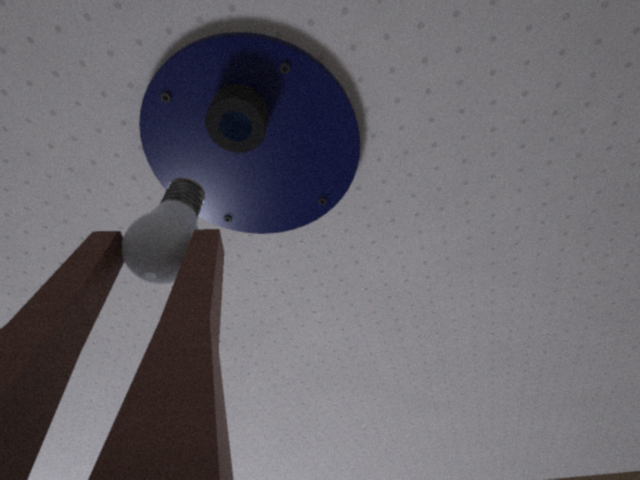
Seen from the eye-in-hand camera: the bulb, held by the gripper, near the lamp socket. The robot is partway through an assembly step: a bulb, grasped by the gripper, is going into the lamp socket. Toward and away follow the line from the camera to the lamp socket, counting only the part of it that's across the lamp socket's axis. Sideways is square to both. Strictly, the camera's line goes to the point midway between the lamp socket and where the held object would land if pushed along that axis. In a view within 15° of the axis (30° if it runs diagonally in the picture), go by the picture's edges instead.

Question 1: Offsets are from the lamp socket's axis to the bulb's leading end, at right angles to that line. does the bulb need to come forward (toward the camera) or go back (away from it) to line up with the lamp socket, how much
forward, 8 mm
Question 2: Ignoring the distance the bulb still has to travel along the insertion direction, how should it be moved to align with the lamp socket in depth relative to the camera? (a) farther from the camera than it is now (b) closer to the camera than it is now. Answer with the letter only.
b
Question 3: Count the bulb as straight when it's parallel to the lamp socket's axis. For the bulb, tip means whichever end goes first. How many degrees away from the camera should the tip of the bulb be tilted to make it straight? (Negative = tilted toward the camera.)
3.8°
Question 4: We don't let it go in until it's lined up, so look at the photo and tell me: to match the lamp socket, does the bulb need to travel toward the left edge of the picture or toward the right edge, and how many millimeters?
Toward the right edge, 7 mm
